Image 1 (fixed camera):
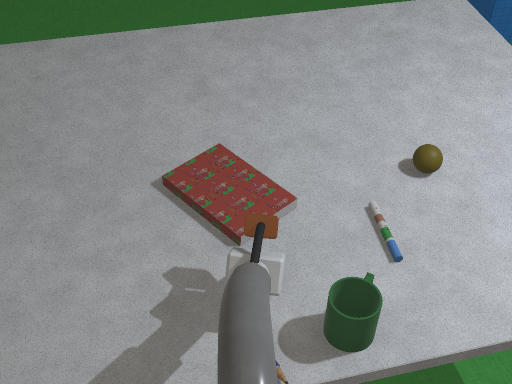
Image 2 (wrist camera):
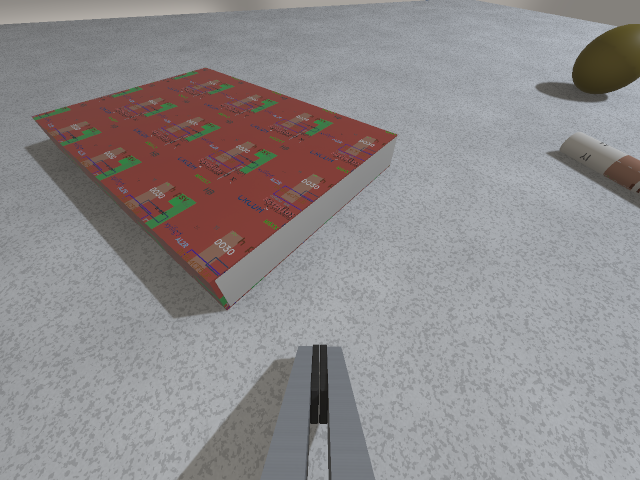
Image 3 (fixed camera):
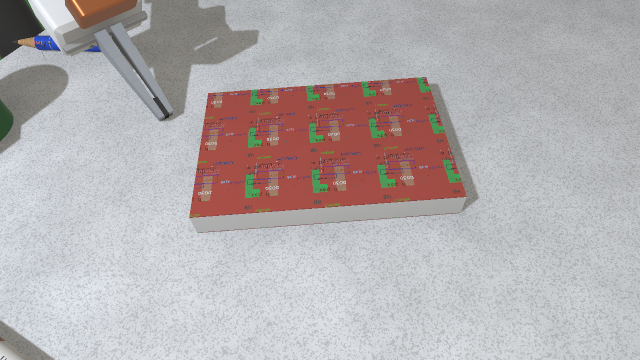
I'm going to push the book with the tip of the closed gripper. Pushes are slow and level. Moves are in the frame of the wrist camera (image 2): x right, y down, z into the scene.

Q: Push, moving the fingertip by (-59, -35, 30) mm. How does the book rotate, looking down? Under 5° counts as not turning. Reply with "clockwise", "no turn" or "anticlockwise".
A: clockwise

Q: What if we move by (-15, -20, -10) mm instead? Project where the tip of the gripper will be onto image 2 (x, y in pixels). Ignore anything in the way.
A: (274, 313)

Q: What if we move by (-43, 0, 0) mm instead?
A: (204, 358)

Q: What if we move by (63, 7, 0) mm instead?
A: (488, 377)

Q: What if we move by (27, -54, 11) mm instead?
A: (385, 218)

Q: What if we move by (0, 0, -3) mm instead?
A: (319, 362)
